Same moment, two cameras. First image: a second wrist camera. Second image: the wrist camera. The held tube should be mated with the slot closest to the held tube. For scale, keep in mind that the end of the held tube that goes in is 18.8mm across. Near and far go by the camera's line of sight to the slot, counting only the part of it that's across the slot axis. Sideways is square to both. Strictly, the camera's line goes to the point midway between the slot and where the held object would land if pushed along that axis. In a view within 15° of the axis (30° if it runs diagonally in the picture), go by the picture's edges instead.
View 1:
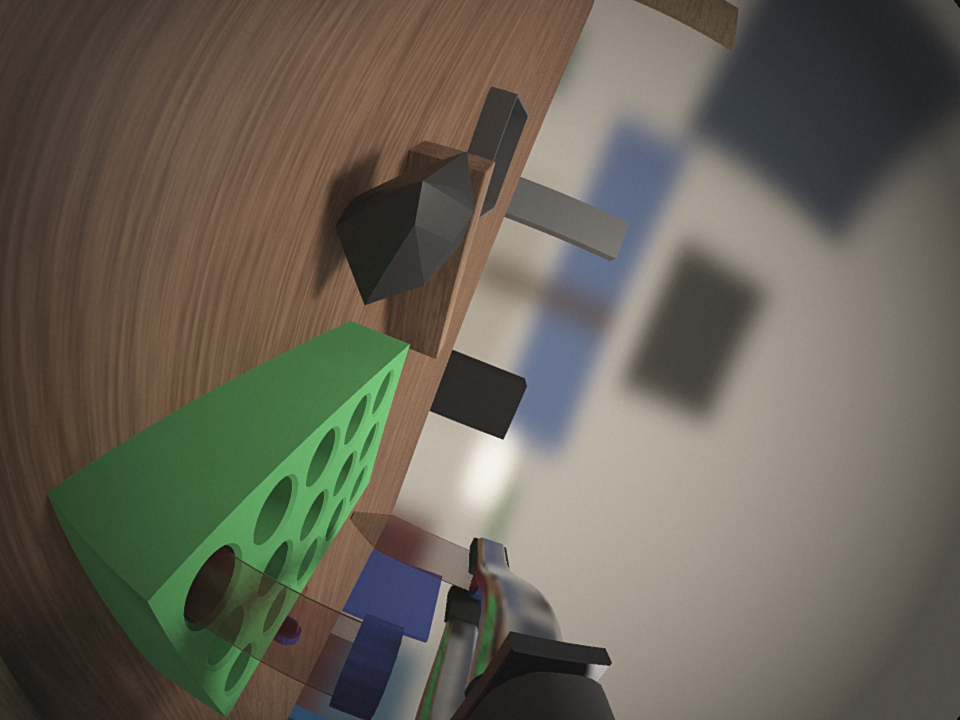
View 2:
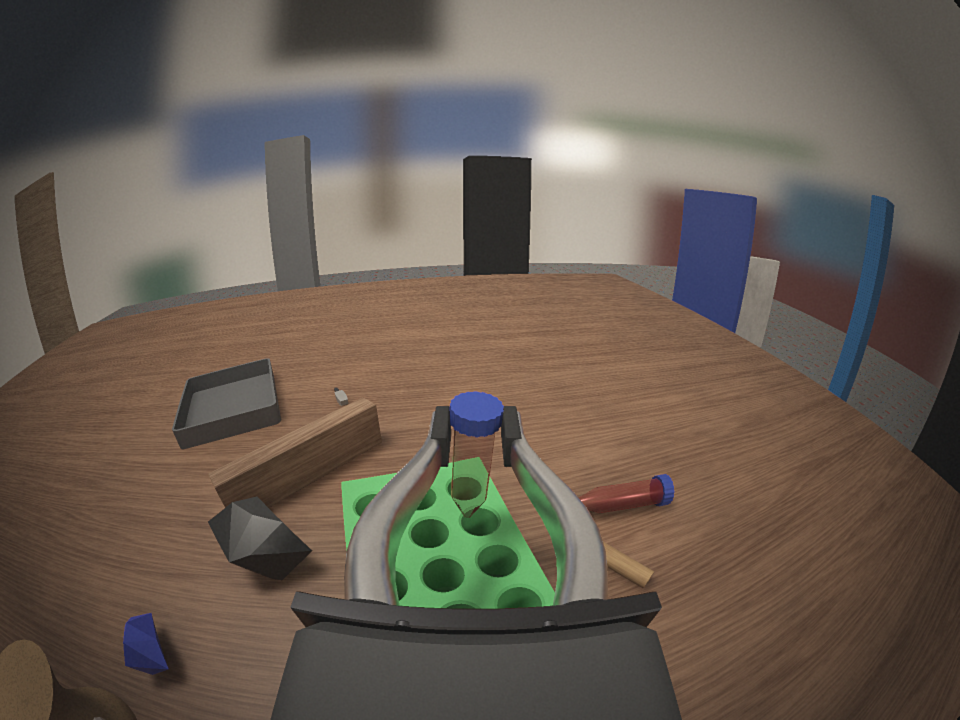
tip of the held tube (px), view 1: (352, 515)
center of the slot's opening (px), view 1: (336, 519)
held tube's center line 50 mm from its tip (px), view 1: (449, 562)
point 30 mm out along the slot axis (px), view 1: (394, 544)
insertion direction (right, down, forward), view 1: [-0.93, -0.37, 0.00]
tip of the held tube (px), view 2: (467, 514)
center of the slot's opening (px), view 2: (479, 520)
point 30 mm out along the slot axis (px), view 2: (480, 483)
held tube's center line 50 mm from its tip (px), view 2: (473, 446)
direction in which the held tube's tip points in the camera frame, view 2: [-0.07, 0.89, 0.45]
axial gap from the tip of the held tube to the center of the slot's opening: 7.1 mm
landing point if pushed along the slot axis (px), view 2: (467, 522)
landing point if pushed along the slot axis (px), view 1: (338, 509)
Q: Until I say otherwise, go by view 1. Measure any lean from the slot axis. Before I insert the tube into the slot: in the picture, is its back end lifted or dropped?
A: Dropped
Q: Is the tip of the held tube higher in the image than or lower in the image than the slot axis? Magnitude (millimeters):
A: higher, 4.9 mm
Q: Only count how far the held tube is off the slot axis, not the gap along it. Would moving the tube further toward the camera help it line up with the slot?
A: No
